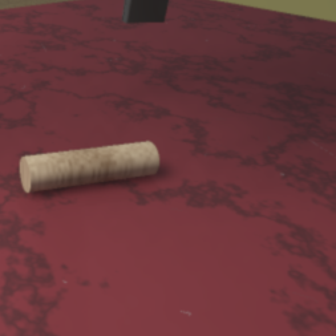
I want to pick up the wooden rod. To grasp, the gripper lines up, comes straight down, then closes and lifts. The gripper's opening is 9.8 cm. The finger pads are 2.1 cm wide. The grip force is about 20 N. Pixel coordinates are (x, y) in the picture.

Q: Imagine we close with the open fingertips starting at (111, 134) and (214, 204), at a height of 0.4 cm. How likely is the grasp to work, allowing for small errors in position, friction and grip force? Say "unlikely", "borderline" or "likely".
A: borderline
